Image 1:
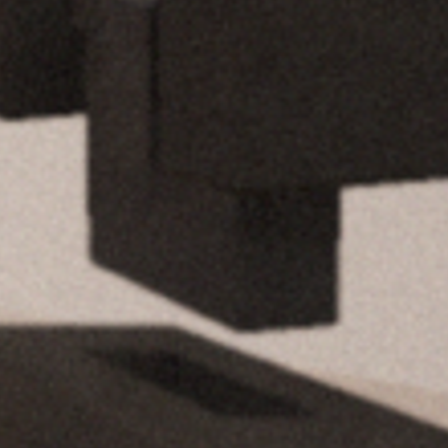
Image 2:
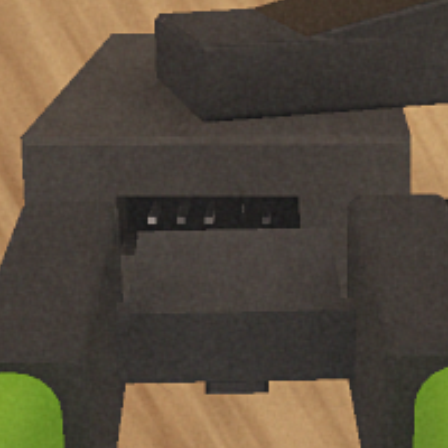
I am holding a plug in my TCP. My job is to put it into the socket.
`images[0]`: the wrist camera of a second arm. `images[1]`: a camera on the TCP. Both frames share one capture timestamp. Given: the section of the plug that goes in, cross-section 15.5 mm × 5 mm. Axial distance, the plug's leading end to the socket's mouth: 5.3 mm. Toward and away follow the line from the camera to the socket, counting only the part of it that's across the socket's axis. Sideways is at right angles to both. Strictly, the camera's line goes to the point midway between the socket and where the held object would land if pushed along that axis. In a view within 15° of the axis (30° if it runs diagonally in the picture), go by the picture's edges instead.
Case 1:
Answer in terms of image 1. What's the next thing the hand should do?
Tilt the plug's rear end 2.5 degrees to the right and 5.6 degrees further from the camera, pivoting on its leading end. Shift the plug 2.7 mm further from the camera. Then guide it straight in.
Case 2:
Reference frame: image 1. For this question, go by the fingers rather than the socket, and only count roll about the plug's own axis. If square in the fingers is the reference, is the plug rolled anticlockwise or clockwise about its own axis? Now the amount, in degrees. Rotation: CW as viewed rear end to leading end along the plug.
0.0 degrees
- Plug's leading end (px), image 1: (201, 293)
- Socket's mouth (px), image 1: (189, 379)
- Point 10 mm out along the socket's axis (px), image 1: (198, 200)
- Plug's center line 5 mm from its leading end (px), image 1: (201, 202)
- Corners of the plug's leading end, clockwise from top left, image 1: (87, 265), (172, 258), (339, 328), (235, 337)
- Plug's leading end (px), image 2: (233, 256)
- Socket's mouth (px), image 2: (207, 225)
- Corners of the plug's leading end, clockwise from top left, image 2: (138, 230), (327, 226), (327, 282), (141, 285)
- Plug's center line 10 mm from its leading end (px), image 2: (234, 309)
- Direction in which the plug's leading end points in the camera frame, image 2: [0.02, -0.30, 0.95]
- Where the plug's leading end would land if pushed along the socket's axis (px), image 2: (237, 236)
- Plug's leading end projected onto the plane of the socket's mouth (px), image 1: (196, 390)
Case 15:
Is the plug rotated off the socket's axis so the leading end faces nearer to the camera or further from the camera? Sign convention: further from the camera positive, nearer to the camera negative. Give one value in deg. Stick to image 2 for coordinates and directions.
-3.9
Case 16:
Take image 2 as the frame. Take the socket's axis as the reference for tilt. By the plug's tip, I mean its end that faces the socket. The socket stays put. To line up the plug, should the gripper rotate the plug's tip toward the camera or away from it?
Rotate the tip 3.9° away from the camera.
